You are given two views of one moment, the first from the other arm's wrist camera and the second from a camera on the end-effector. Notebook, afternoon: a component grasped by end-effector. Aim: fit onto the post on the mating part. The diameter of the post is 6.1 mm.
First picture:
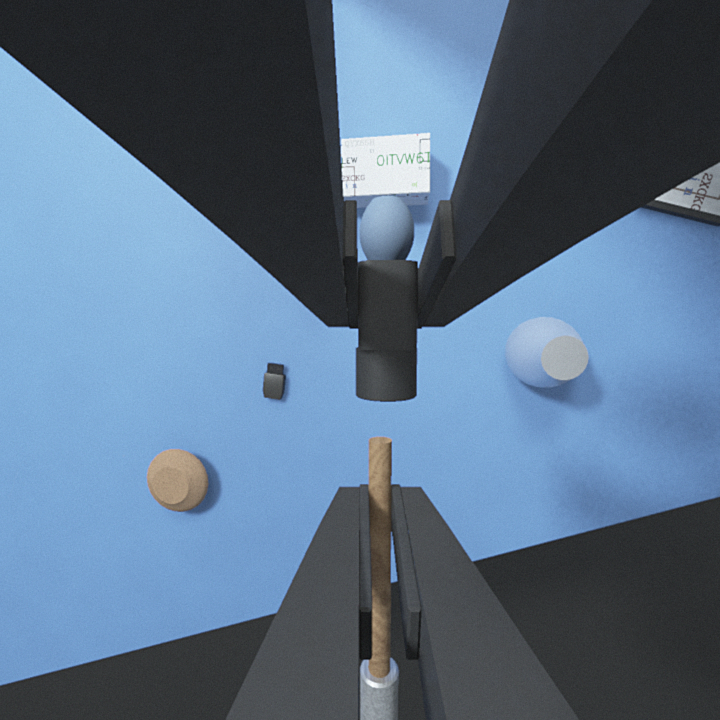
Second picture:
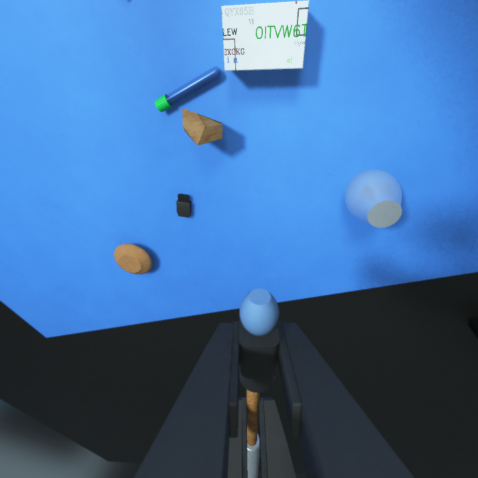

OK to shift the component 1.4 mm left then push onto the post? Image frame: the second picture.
Yes. It's already straight, so go ahead.
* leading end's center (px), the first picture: (385, 395)
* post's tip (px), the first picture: (380, 439)
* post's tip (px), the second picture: (253, 387)
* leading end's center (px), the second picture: (256, 374)
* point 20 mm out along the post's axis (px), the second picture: (253, 363)
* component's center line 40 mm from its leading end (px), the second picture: (259, 314)
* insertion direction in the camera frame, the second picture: [0.02, 0.83, 0.55]
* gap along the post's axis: 11.6 mm
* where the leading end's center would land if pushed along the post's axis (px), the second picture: (256, 387)
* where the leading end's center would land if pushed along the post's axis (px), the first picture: (385, 439)
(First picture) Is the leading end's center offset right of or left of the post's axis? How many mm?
right, 1.4 mm
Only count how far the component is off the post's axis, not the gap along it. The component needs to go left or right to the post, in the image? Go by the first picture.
Left
